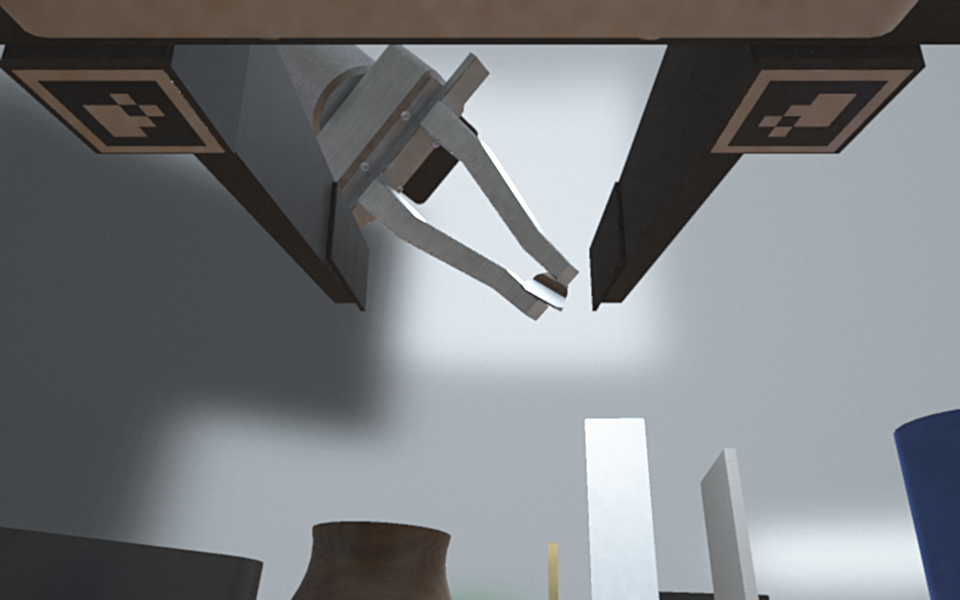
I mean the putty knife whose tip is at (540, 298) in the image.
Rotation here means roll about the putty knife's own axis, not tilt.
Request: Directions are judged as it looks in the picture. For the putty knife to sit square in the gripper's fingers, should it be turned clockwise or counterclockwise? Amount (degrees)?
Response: Clockwise, 11°
